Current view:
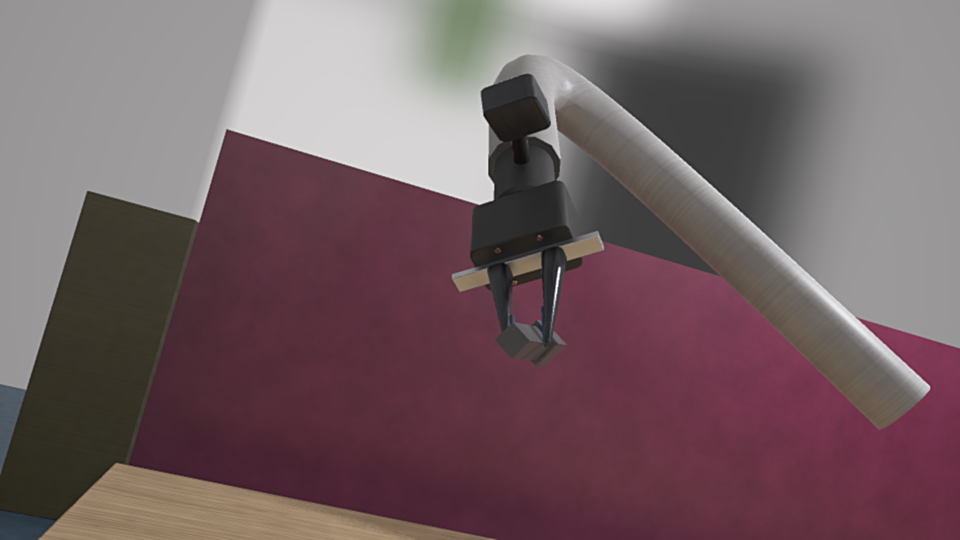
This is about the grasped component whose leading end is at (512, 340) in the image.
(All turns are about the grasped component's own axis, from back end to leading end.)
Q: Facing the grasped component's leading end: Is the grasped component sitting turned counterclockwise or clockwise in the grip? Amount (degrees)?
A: Counterclockwise, 29.2°
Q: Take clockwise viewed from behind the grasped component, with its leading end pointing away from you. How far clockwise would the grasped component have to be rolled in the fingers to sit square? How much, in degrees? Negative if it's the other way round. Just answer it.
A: -29.2
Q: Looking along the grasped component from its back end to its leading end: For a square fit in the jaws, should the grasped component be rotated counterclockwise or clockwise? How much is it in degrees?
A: Counterclockwise, 29.2°
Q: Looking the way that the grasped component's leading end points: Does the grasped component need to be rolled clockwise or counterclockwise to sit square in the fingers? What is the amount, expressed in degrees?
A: Counterclockwise, 29.2°
